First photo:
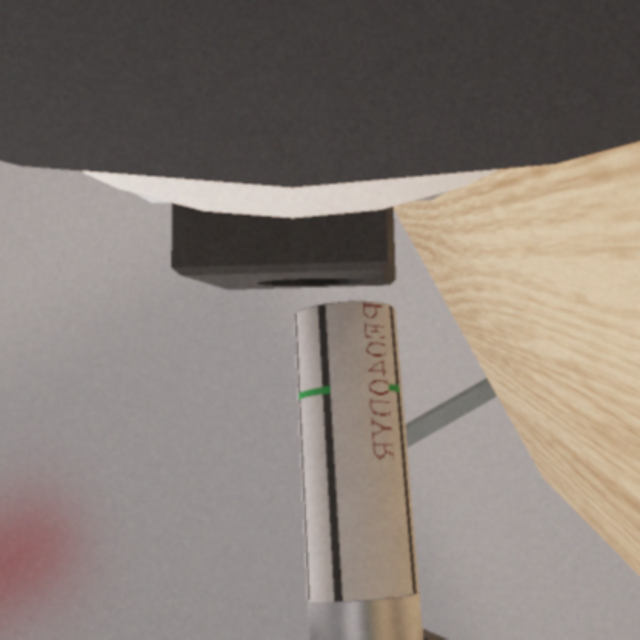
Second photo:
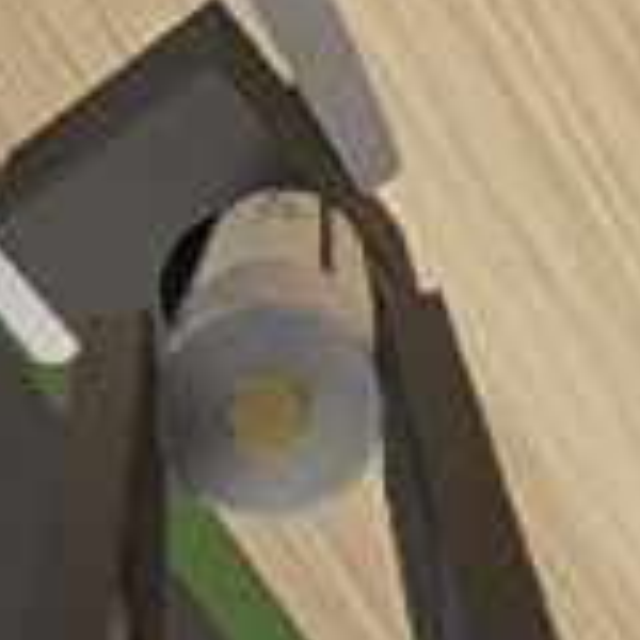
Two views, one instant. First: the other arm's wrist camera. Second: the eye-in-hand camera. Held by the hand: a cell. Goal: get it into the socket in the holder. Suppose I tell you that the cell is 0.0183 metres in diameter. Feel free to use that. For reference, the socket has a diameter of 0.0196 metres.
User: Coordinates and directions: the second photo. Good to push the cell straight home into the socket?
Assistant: No. Swing the cell's tail end 2° right and 10° away from the camera, pivoting on its tip. Shift the cell 4.7 mm left and 4.0 mm away from the camera. Then push it straight in.
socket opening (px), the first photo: (311, 282)
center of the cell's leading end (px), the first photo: (344, 311)
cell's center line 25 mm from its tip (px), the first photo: (354, 455)
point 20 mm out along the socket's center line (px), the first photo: (312, 395)
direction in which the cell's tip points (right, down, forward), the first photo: [-0.07, -0.93, 0.35]
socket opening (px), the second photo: (243, 290)
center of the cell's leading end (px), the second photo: (283, 270)
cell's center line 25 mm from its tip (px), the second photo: (278, 312)
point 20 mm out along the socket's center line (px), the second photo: (246, 355)
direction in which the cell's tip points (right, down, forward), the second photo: [0.00, -0.06, 1.00]
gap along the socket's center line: 5.4 mm
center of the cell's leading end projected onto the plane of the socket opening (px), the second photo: (282, 254)
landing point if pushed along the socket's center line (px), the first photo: (344, 281)

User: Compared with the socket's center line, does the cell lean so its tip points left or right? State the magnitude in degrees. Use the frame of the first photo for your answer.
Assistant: 2° left

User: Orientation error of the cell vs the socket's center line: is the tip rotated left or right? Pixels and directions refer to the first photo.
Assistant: left
